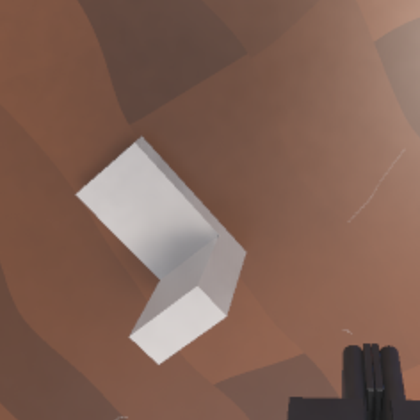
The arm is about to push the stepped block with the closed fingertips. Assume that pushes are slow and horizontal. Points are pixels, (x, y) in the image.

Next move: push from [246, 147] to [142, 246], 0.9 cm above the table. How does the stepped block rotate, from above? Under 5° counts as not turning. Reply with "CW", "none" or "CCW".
CCW
